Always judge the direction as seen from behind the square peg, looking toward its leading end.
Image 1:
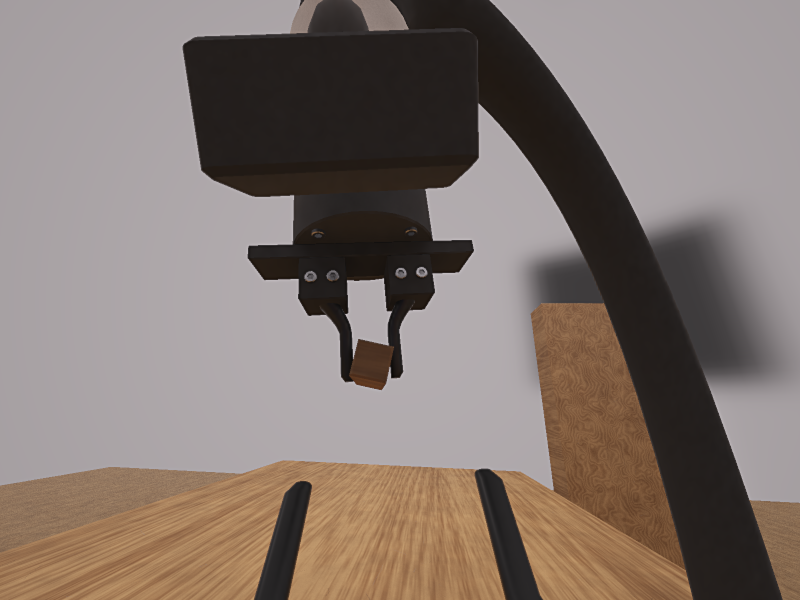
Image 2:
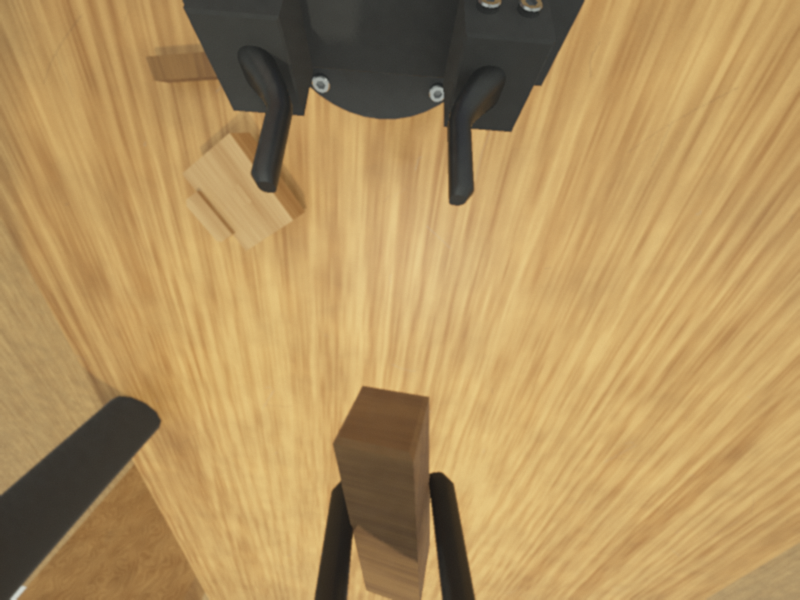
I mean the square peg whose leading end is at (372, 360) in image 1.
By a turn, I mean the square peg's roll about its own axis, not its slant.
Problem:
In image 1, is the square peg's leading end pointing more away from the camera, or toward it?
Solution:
toward
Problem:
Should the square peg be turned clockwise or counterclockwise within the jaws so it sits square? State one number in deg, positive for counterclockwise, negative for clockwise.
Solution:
-17
